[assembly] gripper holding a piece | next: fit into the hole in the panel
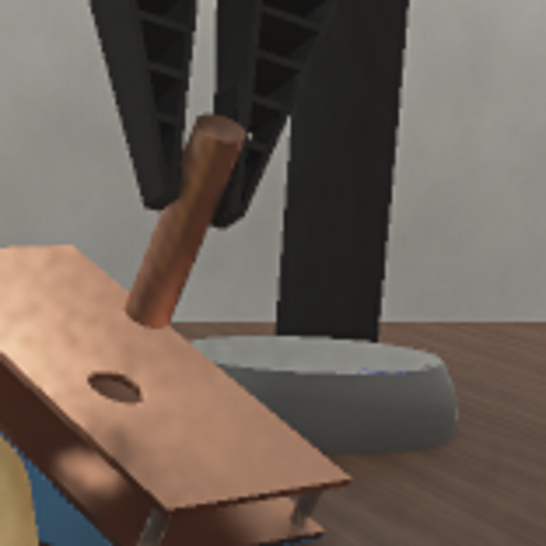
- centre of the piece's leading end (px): (147, 313)
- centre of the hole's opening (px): (116, 386)
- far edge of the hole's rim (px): (121, 375)
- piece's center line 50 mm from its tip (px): (214, 145)
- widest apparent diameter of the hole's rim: 56 px
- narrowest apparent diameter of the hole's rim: 25 px
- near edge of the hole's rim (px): (111, 398)
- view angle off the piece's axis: 58°
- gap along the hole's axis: 22.6 mm
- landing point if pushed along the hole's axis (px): (119, 387)
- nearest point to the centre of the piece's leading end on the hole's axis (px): (145, 313)
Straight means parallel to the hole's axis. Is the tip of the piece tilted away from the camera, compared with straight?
Yes
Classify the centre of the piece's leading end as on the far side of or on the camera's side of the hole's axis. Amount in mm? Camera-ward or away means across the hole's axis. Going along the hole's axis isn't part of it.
far side, 0.3 mm
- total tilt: 9°
